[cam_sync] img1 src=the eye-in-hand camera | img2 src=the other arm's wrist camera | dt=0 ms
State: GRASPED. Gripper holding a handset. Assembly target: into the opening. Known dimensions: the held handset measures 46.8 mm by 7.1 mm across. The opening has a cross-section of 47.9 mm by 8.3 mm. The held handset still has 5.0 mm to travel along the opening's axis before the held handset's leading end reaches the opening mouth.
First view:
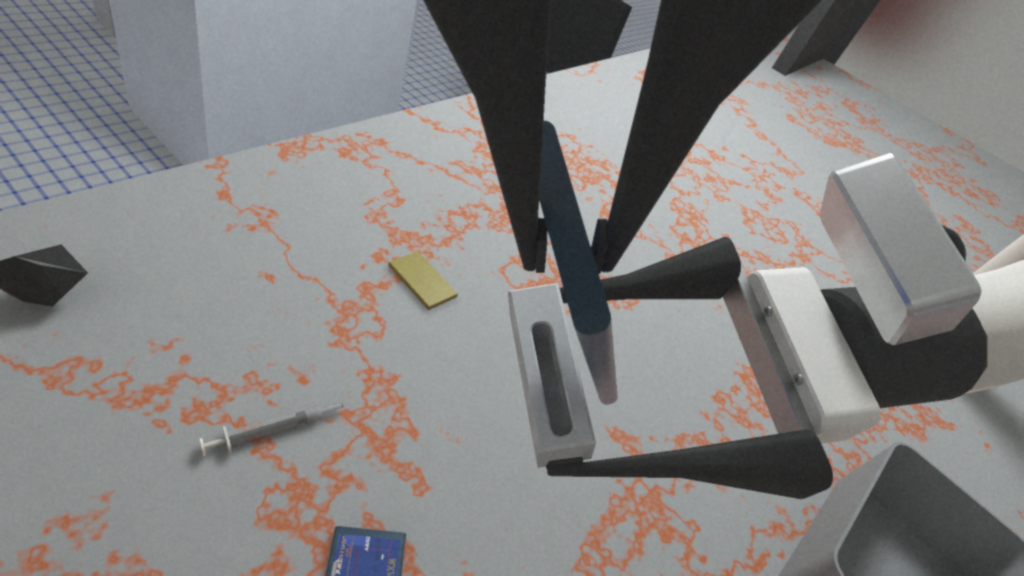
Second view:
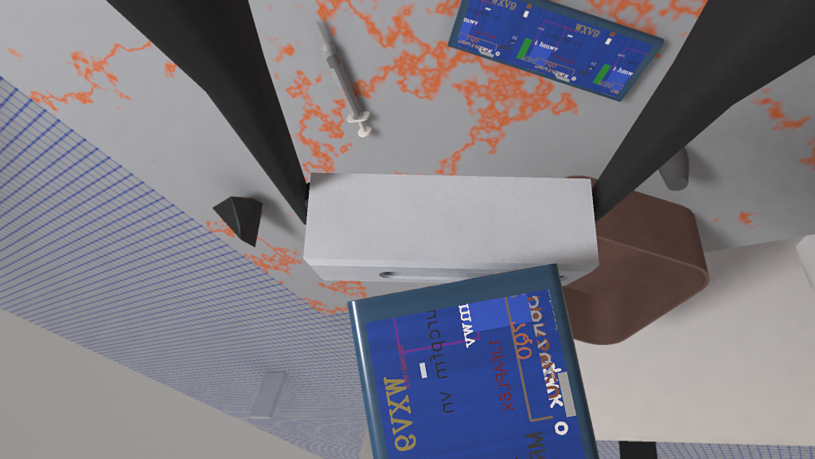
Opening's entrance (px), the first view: (551, 375)
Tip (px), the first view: (593, 346)
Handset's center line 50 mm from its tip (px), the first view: (586, 314)
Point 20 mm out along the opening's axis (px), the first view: (552, 355)
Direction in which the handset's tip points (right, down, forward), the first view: [0.18, 0.29, 0.94]
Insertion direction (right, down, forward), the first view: [0.04, 0.51, 0.86]
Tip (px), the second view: (451, 282)
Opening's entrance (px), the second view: (472, 277)
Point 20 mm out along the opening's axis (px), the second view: (474, 356)
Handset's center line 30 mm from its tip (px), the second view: (478, 421)
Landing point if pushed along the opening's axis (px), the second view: (451, 260)
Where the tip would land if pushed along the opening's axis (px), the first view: (592, 351)

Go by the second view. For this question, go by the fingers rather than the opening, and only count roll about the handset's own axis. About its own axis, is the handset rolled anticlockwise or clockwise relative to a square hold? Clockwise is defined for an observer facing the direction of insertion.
Anticlockwise

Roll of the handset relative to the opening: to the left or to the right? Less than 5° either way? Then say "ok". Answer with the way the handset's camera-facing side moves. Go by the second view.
ok

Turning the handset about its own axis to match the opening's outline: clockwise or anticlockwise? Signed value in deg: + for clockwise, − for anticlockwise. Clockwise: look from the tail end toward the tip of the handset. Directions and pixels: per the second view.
+2

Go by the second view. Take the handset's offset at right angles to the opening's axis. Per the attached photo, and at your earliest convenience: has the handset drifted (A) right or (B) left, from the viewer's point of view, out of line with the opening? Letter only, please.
B

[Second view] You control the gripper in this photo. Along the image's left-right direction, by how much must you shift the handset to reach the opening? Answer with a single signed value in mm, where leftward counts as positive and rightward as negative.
-5 mm

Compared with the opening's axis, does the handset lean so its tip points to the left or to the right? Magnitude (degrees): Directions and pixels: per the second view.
Left, 10°

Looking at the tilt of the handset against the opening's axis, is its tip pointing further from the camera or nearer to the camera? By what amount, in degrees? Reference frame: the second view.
Nearer, 12°

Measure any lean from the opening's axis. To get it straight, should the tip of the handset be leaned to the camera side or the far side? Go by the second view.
Lean it 12° to the far side.

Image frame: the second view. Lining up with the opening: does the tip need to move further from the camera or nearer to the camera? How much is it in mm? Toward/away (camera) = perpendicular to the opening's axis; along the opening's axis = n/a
Further, 19 mm

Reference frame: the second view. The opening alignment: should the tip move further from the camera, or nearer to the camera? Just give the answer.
Further

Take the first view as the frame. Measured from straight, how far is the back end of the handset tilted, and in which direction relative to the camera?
15°, toward the camera

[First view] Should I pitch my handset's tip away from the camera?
No.
